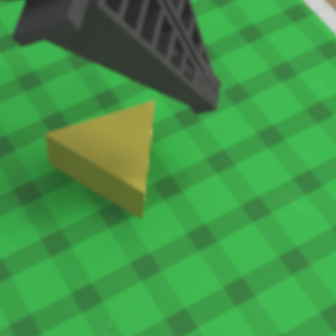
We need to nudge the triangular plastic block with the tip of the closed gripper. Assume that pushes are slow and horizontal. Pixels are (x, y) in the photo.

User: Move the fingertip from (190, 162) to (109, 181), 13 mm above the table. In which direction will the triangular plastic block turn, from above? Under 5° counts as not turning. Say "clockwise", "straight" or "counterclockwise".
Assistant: clockwise
